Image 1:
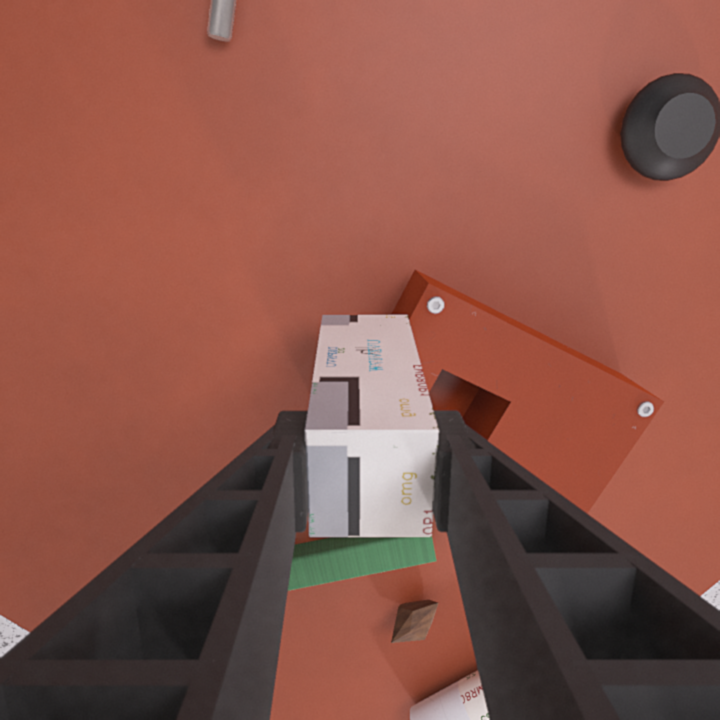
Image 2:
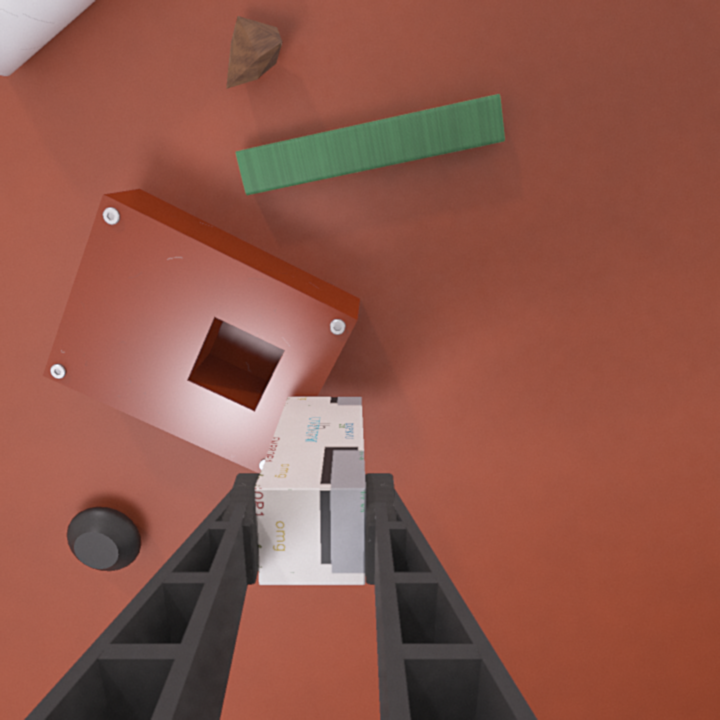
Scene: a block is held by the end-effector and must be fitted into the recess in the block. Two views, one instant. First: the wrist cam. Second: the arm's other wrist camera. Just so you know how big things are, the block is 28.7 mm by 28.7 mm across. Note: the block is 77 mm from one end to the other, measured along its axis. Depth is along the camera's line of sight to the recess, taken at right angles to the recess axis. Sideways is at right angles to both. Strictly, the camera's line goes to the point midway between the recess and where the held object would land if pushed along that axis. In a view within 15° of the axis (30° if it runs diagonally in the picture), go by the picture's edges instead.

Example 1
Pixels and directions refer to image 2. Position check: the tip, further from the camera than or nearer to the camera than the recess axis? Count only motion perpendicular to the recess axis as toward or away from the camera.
further
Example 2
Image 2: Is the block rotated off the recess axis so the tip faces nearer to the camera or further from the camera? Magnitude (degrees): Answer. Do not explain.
6.4° further
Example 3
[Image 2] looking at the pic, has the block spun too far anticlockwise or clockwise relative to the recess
anticlockwise
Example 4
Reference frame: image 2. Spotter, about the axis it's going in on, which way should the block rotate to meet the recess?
Clockwise
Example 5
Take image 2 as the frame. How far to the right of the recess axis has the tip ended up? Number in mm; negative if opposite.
42.0
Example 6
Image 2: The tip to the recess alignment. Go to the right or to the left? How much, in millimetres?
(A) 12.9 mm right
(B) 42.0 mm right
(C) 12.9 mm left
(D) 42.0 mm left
D
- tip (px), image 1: (364, 353)
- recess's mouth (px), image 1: (457, 419)
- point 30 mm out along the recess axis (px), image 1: (477, 456)
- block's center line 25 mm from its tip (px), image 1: (366, 384)
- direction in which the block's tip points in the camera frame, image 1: [0.00, -0.39, 0.92]
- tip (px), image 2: (324, 431)
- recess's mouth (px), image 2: (235, 365)
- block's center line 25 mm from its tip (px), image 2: (321, 457)
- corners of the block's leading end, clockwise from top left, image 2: (287, 396), (361, 396), (361, 464), (289, 464)
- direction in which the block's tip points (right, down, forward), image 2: [0.00, -0.24, 0.97]
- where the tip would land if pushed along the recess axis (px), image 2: (325, 428)
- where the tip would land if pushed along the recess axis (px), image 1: (364, 351)
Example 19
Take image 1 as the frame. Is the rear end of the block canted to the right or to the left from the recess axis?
left
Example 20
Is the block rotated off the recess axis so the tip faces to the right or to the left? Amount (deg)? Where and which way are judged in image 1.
4.6° right
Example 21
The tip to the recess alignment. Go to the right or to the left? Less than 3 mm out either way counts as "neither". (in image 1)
right
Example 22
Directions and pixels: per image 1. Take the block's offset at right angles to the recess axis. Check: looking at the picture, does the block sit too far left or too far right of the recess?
Too far left
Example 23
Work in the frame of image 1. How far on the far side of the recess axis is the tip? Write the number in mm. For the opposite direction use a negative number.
-37.7
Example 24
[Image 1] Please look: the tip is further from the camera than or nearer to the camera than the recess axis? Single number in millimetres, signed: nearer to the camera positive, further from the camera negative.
37.7
